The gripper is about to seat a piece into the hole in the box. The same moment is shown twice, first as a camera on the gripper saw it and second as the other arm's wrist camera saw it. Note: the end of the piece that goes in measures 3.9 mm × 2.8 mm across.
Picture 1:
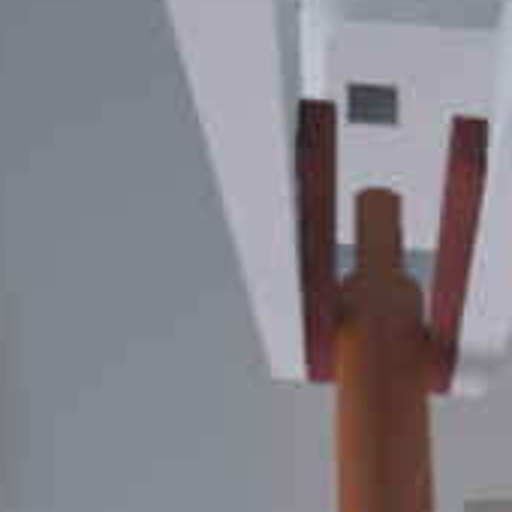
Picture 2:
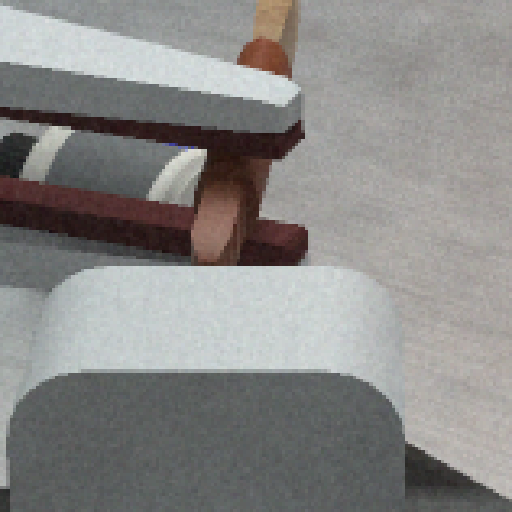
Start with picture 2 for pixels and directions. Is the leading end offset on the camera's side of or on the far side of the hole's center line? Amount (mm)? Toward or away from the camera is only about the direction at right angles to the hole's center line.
0 mm
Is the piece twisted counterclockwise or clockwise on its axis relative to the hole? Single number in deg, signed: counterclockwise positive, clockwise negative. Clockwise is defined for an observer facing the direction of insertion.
0.8
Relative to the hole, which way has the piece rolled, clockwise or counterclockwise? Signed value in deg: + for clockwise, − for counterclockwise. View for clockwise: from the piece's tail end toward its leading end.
-0.8
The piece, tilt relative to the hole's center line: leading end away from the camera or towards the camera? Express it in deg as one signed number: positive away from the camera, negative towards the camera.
-1.6
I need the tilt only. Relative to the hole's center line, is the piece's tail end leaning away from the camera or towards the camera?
Away
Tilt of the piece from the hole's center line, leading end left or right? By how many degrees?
Left, 3.2 degrees
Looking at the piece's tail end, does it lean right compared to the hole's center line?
Yes
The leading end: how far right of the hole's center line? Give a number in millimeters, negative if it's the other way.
1
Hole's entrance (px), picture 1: (373, 105)
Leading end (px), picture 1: (376, 193)
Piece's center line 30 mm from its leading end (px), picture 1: (384, 462)
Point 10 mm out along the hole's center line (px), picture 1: (371, 174)
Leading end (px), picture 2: (207, 273)
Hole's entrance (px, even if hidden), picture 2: (178, 340)
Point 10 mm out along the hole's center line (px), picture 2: (189, 271)
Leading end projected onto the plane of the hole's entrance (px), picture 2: (196, 346)
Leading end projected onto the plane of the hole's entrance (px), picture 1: (378, 119)
